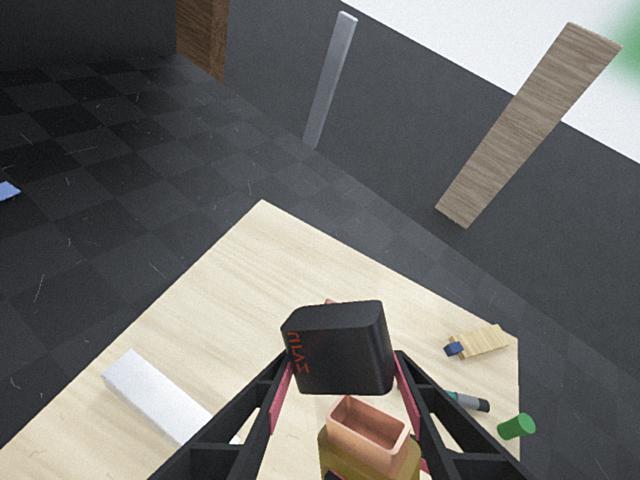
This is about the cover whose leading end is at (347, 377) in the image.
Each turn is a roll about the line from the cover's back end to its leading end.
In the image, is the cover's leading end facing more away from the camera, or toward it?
away
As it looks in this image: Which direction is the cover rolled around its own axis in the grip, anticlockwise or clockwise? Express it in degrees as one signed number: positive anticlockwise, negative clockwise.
-15.2
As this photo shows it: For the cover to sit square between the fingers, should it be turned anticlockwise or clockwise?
anticlockwise
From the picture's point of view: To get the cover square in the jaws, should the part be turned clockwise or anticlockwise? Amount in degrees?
anticlockwise, 15.2°
